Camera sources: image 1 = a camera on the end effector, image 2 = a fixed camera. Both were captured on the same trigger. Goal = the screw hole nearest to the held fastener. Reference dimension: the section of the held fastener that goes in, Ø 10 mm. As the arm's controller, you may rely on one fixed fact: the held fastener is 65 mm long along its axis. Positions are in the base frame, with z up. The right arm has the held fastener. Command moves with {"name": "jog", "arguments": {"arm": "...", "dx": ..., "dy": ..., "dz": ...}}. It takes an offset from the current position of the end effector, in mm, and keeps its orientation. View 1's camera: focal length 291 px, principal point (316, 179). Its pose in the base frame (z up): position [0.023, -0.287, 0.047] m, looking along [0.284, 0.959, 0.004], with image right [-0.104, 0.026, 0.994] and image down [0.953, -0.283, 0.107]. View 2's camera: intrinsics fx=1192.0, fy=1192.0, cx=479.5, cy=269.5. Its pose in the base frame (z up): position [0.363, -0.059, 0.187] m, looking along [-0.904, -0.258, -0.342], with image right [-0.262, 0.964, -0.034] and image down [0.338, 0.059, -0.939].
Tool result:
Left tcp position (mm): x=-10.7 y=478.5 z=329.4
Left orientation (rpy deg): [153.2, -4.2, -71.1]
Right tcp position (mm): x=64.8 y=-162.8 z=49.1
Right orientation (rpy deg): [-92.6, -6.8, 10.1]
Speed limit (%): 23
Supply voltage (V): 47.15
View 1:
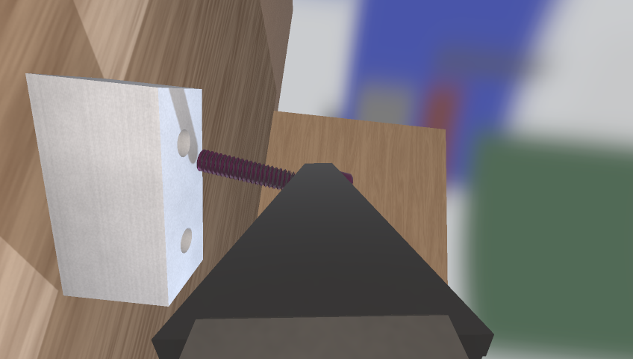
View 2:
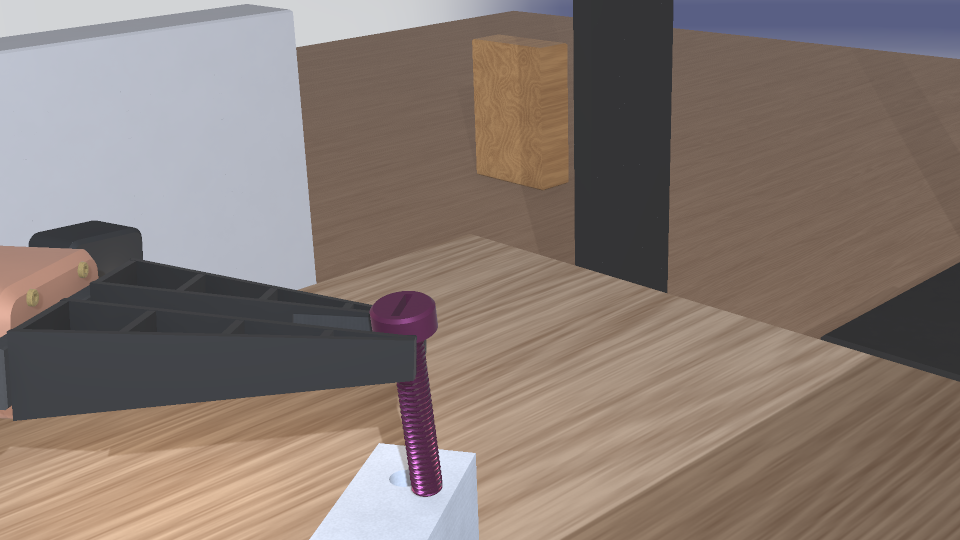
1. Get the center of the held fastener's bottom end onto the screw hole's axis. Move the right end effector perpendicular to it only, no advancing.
{"name": "jog", "arguments": {"arm": "right", "dx": -8.6, "dy": -10.1, "dz": 0.0}}
